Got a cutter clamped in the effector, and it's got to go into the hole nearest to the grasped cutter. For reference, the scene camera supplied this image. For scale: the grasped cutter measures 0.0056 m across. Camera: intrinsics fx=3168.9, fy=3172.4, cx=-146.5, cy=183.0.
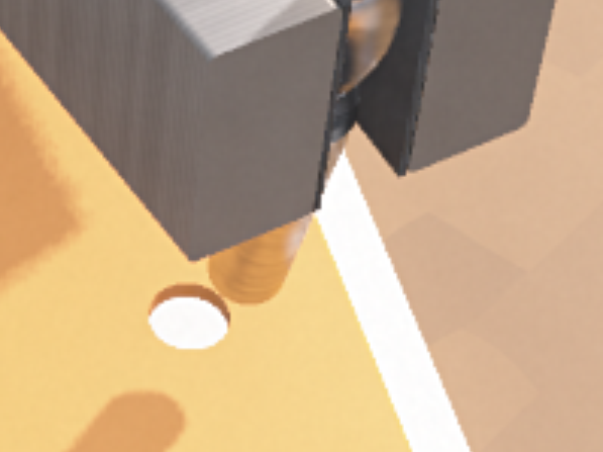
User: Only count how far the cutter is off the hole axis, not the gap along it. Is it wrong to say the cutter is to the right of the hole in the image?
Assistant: No
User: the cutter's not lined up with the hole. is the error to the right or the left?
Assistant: to the right
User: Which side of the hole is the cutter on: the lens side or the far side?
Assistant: the lens side
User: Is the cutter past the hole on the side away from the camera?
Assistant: No
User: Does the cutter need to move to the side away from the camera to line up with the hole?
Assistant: Yes
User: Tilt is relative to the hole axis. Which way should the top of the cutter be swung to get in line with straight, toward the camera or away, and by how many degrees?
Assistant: Away from the camera, 12°
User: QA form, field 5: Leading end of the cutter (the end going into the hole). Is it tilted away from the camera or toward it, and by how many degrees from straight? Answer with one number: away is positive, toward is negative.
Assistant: 12°
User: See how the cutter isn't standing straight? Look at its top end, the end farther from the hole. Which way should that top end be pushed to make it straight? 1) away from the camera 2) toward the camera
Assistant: 1
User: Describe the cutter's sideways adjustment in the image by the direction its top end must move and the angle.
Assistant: Left, 6°
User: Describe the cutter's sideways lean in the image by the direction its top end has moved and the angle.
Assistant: Right, 6°
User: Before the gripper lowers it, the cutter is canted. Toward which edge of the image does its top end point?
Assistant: Right
